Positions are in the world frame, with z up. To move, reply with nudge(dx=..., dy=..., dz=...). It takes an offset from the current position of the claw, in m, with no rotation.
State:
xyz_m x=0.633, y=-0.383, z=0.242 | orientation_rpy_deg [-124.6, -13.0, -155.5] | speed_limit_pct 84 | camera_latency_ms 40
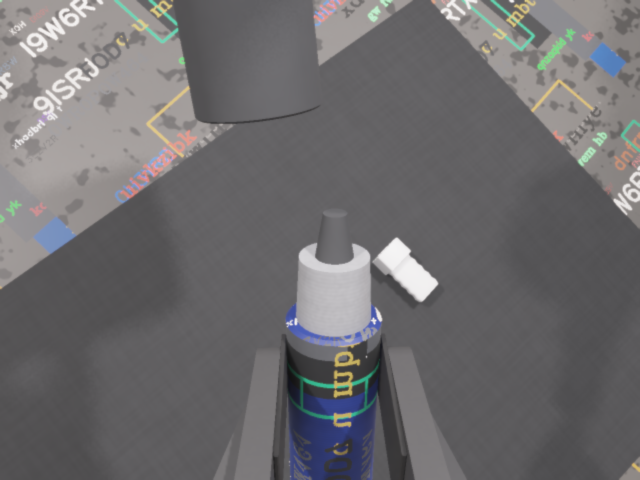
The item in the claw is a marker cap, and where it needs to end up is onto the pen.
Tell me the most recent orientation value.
[-124.6, -13.0, -155.5]
